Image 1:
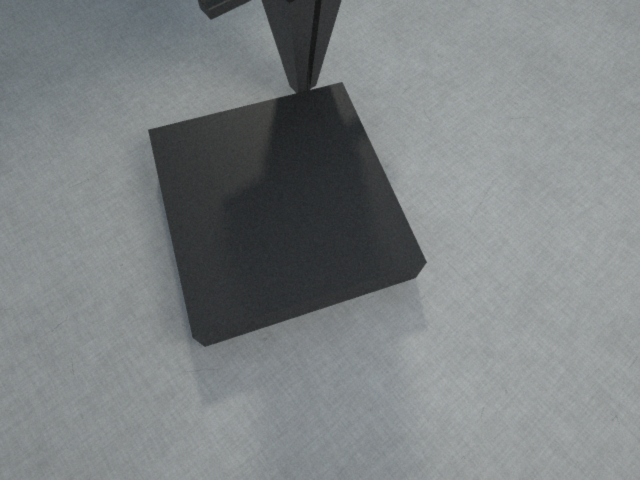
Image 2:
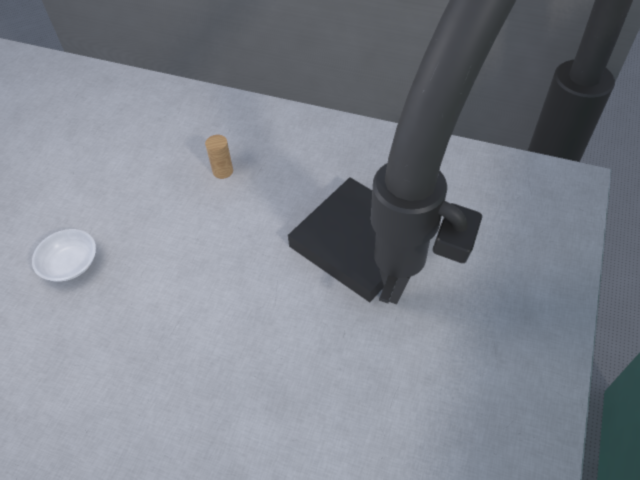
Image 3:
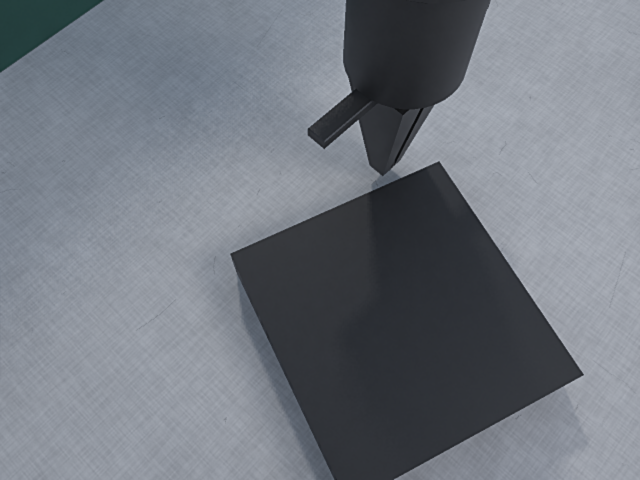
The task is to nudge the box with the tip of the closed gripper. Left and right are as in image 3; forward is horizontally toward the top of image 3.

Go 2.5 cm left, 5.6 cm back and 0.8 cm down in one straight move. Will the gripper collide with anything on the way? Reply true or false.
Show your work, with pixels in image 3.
Path of the gripper's tip: (384, 164) to (343, 256)
Height above the table: 0.6 cm to -0.1 cm
After 1.6 cm, a finger hits the box at (375, 189).
Answer: true
